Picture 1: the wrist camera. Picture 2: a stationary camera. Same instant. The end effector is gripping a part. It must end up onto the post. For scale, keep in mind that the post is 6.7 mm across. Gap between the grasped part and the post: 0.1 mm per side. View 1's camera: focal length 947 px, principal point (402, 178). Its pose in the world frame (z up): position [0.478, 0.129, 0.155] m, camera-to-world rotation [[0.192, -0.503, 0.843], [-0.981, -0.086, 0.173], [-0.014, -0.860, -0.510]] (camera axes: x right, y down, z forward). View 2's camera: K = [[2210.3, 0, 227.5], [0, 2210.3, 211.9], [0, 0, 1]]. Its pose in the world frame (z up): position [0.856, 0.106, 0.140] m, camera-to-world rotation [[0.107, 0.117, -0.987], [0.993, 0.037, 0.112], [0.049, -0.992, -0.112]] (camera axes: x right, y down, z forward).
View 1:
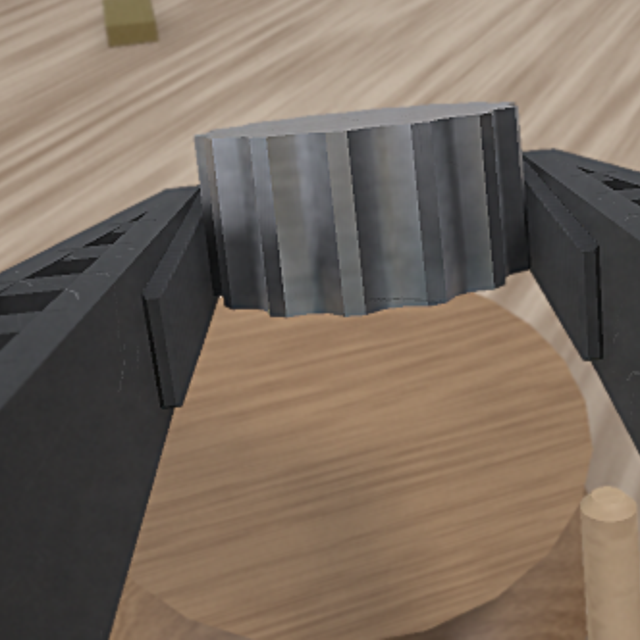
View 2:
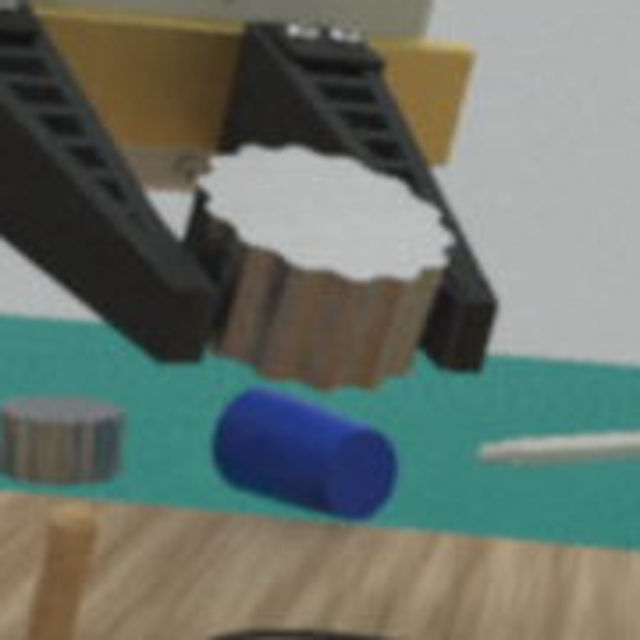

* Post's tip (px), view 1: (607, 495)
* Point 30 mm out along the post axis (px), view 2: (120, 317)
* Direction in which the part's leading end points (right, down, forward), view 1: [0.10, 0.99, 0.13]
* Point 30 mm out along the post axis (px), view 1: (594, 254)

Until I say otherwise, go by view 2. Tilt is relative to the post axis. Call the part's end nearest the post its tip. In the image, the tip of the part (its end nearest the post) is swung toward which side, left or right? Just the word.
left

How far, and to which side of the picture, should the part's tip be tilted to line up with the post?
2° to the right
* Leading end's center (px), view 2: (293, 319)
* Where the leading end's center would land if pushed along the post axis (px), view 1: (399, 520)
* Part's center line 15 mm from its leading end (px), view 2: (322, 225)

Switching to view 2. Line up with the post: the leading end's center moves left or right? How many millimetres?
Left, 23 mm

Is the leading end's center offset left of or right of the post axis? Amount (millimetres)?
Right, 23 mm

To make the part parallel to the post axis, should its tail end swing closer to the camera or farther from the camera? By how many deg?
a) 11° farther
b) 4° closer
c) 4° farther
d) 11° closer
c

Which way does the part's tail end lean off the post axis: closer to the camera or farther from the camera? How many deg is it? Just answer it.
Closer, 4°
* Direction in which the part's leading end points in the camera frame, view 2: [-0.24, 0.86, 0.45]
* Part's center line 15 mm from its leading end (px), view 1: (359, 139)
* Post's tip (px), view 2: (76, 509)
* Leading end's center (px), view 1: (373, 272)

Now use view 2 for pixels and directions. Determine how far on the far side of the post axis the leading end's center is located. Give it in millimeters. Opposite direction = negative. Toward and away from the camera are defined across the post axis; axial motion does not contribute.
11
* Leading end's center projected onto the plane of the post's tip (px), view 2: (243, 509)

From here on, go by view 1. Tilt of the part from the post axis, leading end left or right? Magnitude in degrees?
0°

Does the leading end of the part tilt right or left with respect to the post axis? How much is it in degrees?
0°
